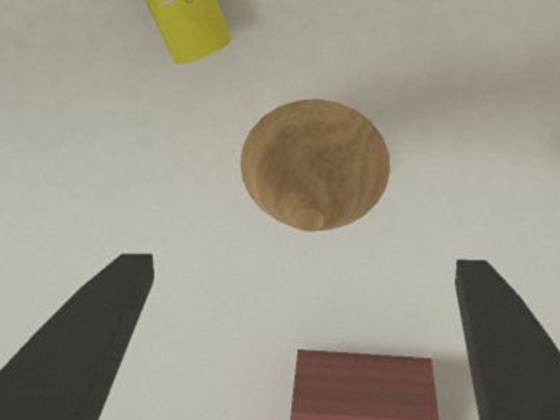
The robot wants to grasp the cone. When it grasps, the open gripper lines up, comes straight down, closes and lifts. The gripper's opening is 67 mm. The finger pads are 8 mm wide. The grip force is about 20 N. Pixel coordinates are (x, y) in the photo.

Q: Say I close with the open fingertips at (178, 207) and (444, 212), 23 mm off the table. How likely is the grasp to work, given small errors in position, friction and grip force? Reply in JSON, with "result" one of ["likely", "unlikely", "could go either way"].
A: {"result": "could go either way"}
